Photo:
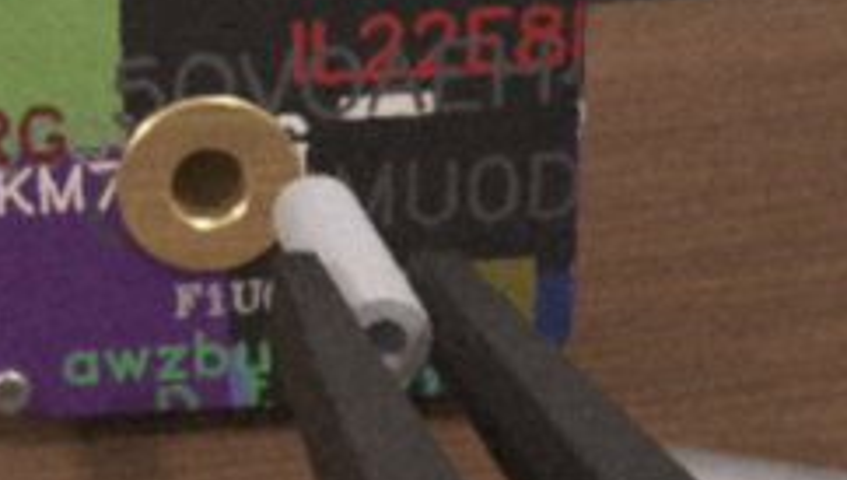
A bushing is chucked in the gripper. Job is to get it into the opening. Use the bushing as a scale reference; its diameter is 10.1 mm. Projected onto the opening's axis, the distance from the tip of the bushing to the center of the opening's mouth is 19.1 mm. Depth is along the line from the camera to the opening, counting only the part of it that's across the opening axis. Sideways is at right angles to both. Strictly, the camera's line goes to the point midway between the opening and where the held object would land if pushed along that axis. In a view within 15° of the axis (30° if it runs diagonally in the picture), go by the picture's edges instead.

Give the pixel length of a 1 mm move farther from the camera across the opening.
7.0
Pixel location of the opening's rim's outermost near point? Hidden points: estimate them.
[191, 155]
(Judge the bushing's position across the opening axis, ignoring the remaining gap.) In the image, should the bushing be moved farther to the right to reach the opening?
No
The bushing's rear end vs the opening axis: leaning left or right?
Left
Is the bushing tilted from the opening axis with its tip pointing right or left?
Right
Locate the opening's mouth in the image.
[209, 187]
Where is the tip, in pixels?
[314, 215]
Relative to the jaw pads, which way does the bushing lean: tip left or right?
Right
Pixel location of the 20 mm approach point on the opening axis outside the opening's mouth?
[242, 250]
